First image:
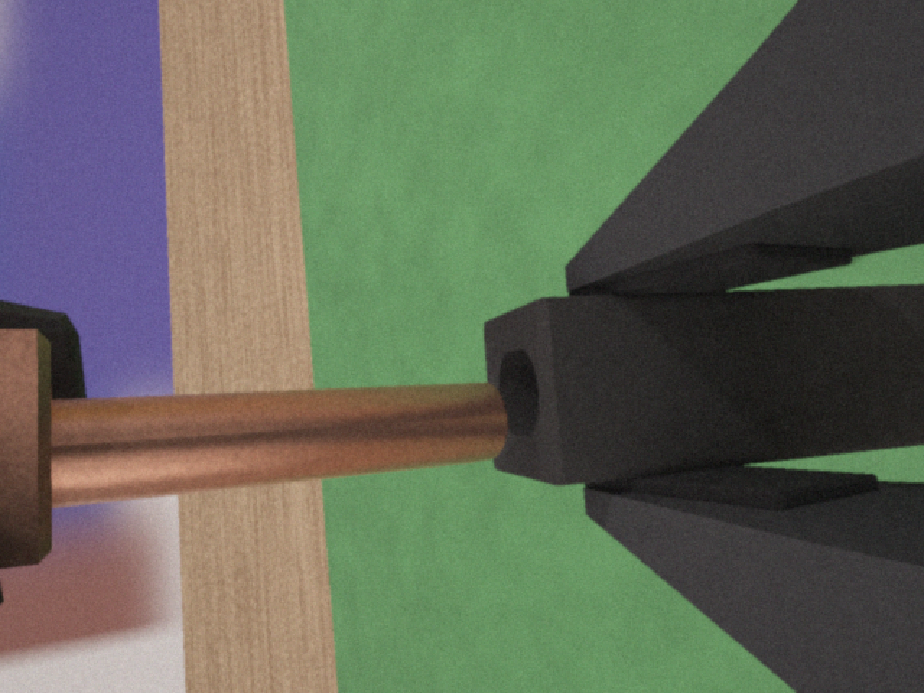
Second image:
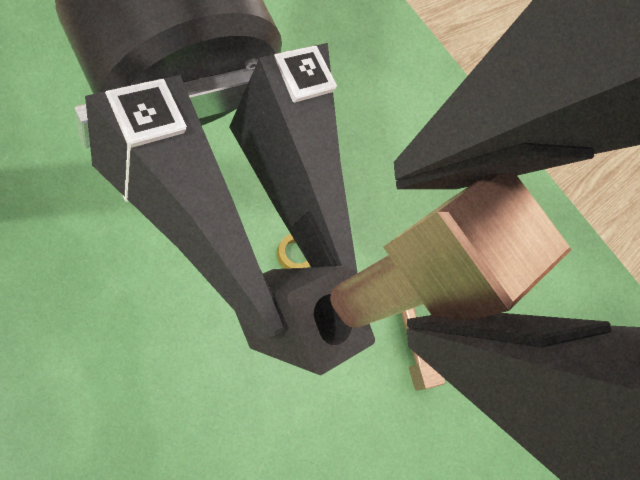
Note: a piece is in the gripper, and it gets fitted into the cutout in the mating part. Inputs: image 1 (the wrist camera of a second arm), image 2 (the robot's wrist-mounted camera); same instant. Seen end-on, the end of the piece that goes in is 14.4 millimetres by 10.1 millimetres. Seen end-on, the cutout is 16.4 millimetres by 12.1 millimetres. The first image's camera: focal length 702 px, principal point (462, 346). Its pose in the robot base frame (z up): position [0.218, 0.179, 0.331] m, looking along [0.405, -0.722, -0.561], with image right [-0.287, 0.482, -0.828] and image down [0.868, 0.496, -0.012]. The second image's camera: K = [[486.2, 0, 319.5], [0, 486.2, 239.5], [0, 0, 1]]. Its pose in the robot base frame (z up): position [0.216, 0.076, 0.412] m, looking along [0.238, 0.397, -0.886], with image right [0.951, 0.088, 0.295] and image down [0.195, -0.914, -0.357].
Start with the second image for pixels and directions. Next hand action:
Tilt the piece's tail end 12° down in the image and 9° away from the camera, pivoting on its leading end. Twist it 9° clockwise, as seen from its tail end. Move the piece 5 mm down in the image and 1 mm toward the camera. Then push it straight in.
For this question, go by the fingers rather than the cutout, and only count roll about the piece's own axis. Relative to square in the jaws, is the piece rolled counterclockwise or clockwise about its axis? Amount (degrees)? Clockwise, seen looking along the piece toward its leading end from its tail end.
28° counterclockwise
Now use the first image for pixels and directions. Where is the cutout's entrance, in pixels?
(517, 393)
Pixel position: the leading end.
(479, 423)
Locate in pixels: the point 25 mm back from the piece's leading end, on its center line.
(296, 436)
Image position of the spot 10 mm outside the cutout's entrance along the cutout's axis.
(448, 398)
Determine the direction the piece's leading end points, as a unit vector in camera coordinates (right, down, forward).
[0.86, -0.01, 0.50]
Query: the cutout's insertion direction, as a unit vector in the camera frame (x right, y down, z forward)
[0.96, -0.05, 0.27]
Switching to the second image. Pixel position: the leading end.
(349, 305)
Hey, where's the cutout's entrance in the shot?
(333, 319)
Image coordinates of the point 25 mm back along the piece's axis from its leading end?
(387, 287)
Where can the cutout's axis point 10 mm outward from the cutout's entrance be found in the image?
(349, 321)
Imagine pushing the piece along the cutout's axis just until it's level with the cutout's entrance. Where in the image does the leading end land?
(338, 304)
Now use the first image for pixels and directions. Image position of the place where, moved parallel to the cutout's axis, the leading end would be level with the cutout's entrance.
(528, 418)
